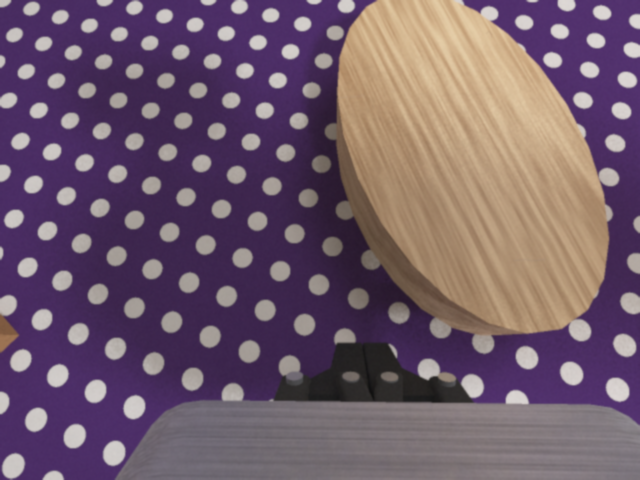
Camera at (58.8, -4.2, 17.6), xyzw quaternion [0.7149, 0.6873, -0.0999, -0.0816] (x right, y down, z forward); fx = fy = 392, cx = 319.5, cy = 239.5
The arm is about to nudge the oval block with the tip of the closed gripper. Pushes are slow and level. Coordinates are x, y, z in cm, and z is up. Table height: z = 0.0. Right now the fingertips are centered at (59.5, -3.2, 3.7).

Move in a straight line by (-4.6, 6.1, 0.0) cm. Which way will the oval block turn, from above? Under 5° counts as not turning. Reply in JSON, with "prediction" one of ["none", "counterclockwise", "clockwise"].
{"prediction": "counterclockwise"}
